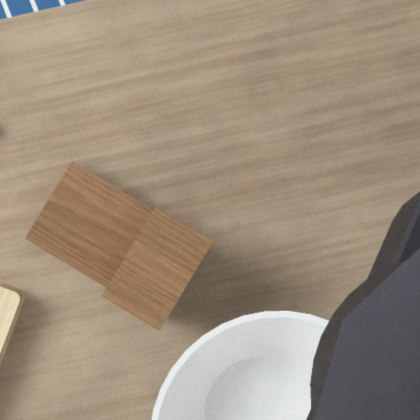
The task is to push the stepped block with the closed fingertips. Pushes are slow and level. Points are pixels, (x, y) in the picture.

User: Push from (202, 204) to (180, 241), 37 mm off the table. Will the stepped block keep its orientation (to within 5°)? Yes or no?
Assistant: No
